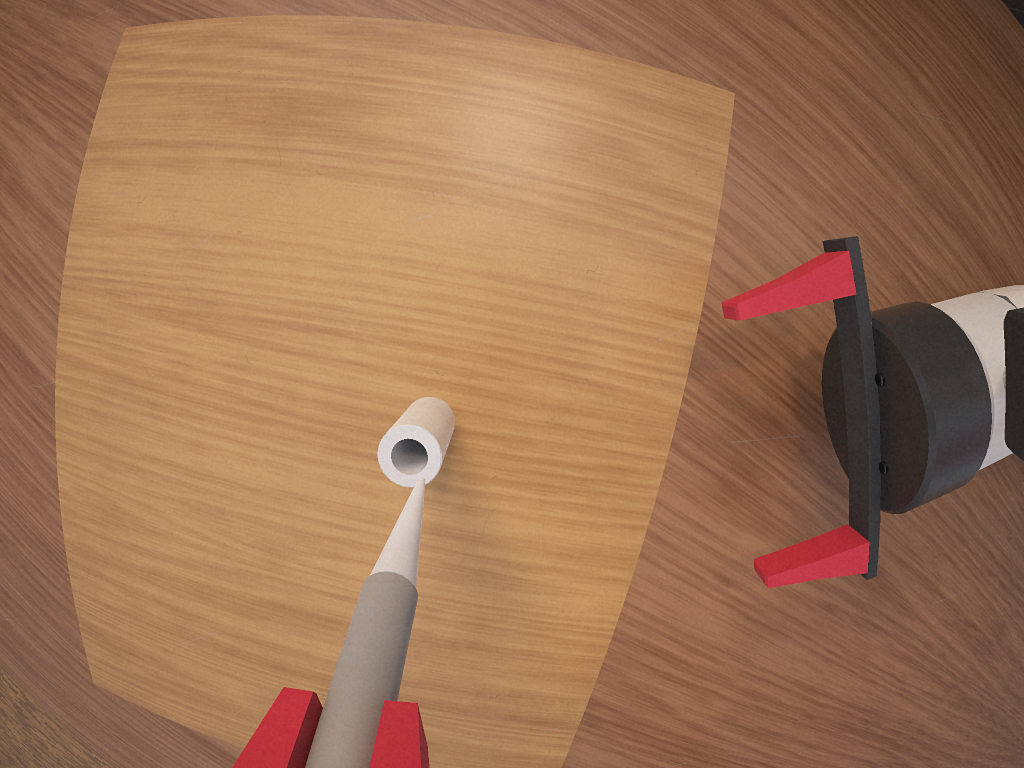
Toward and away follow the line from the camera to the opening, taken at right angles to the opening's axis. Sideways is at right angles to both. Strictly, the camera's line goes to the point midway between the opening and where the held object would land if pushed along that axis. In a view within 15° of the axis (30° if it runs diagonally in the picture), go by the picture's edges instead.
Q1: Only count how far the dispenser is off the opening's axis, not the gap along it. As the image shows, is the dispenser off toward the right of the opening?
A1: Yes

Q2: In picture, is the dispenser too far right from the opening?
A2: Yes

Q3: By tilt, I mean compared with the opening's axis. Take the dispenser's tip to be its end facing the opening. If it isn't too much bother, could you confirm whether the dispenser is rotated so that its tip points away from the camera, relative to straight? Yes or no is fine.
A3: No

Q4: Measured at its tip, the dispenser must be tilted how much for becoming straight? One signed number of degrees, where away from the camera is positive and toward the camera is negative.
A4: +12°

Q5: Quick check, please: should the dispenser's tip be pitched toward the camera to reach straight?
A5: No
